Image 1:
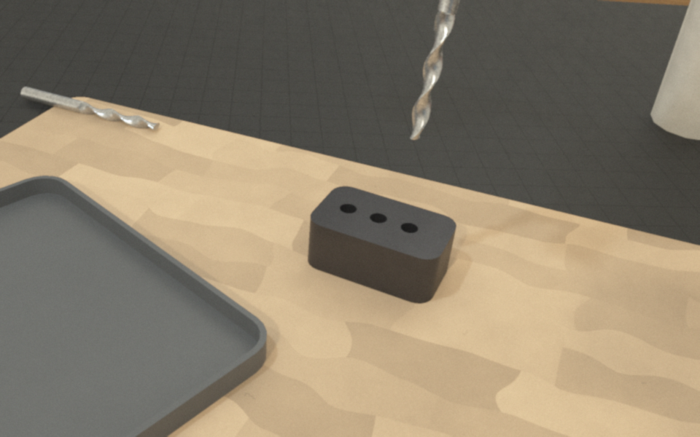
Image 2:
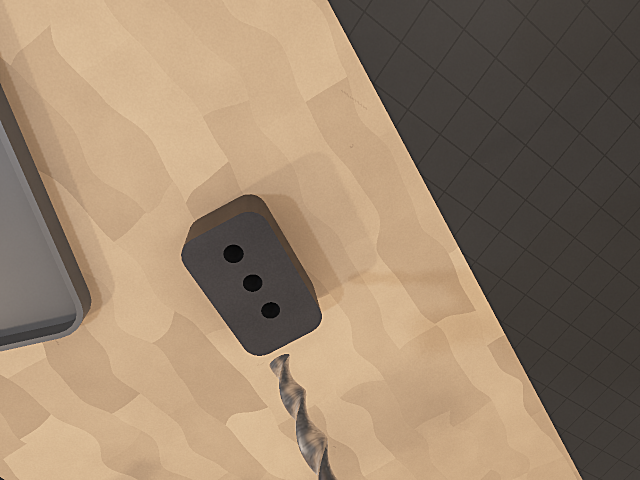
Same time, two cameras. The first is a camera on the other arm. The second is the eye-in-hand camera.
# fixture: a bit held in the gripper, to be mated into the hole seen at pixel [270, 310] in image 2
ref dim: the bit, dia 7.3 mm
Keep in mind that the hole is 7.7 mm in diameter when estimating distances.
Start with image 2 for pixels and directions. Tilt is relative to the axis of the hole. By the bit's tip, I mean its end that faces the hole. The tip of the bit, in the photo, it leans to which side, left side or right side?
left
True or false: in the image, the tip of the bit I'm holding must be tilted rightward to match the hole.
True
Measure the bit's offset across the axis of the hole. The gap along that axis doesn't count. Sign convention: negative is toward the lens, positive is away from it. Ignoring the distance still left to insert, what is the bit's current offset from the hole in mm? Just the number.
-5.9
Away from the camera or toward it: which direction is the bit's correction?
Away from the camera.
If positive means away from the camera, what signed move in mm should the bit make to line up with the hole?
+5.9 mm
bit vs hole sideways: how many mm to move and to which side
1.5 mm, left
